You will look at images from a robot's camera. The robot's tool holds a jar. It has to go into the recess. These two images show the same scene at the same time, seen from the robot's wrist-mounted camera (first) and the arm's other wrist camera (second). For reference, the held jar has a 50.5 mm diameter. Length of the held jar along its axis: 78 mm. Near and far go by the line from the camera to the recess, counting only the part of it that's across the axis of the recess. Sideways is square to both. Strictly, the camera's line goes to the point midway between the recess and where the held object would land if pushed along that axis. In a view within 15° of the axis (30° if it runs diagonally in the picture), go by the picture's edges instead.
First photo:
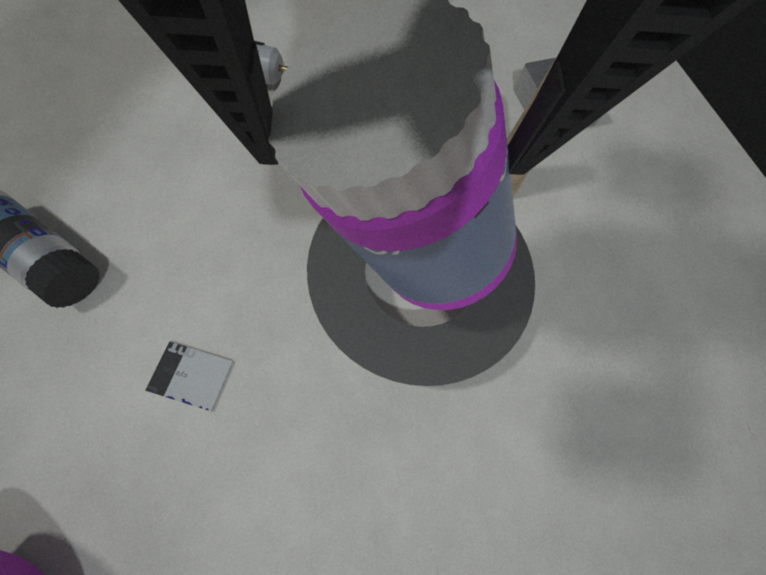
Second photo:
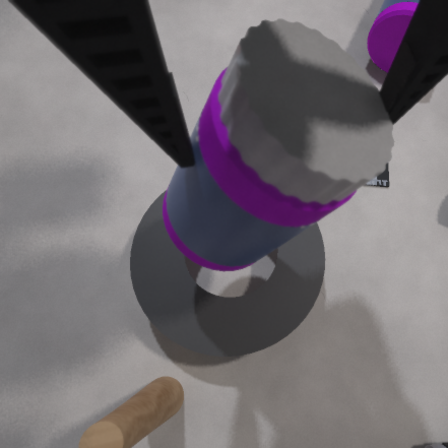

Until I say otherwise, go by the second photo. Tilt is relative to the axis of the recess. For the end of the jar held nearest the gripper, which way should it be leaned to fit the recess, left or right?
left

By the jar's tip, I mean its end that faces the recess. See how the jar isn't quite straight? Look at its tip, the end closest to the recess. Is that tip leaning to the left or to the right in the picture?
Left

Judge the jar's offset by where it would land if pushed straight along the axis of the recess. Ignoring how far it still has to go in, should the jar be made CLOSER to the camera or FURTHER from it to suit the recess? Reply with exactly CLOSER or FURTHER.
CLOSER

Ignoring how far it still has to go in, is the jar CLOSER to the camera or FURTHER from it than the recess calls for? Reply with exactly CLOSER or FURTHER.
FURTHER
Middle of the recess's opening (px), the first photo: [420, 272]
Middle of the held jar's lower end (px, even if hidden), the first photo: [445, 246]
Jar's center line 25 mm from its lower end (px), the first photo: [429, 213]
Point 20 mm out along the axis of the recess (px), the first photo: [428, 254]
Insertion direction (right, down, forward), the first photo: [-0.08, 0.34, 0.94]
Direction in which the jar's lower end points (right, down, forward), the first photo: [0.33, 0.33, 0.88]
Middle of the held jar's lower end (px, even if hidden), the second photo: [220, 217]
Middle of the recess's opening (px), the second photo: [231, 250]
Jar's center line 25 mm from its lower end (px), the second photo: [242, 192]
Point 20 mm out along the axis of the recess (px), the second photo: [229, 240]
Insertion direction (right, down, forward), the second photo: [-0.09, 0.27, 0.96]
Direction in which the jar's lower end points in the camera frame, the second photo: [-0.48, 0.33, 0.82]
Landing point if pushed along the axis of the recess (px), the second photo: [225, 242]
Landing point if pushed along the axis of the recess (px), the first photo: [426, 283]
